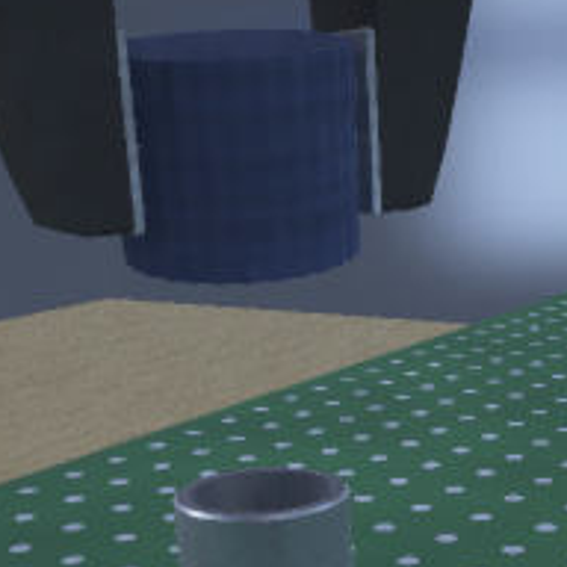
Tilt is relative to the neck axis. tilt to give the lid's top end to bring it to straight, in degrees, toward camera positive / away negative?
-8.6°
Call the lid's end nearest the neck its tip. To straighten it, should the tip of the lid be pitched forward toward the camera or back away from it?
The tip should be pitched forward toward the camera.
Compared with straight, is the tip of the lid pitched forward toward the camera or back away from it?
The tip is pitched back away from the camera.
